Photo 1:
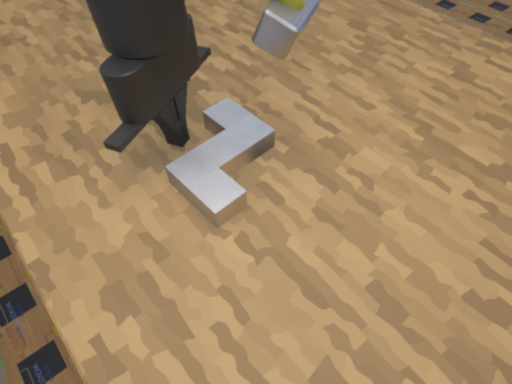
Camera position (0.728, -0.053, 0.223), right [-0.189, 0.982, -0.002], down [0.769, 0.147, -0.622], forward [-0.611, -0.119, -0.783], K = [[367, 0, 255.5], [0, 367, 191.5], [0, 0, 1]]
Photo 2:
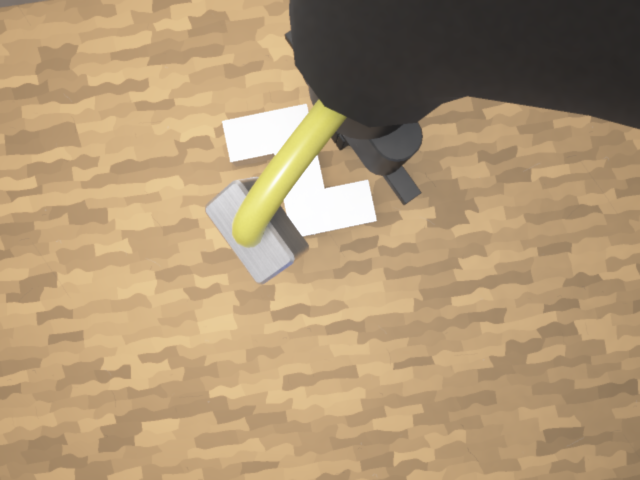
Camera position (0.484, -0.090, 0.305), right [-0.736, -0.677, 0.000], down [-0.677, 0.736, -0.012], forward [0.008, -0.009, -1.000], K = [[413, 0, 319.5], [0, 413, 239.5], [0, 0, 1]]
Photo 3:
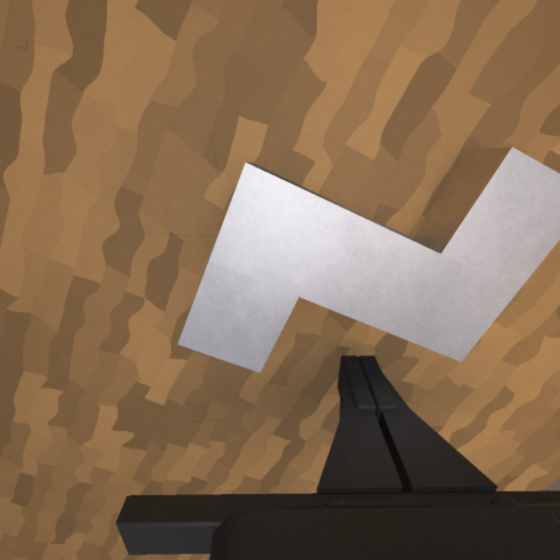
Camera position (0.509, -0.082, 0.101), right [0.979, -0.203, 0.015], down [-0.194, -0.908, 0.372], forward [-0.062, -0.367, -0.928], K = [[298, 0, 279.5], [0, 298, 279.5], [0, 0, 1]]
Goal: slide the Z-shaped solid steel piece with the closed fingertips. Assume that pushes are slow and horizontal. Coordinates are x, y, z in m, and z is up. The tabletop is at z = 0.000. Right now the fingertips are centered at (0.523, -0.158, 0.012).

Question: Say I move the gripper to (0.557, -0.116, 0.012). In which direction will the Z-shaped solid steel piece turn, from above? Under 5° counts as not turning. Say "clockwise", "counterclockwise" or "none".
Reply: counterclockwise
